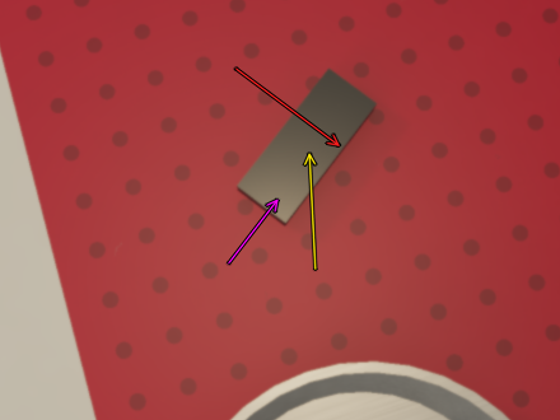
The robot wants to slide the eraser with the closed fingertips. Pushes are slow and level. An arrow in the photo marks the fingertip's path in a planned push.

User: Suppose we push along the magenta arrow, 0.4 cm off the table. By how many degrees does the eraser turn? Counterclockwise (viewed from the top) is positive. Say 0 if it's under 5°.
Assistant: 0
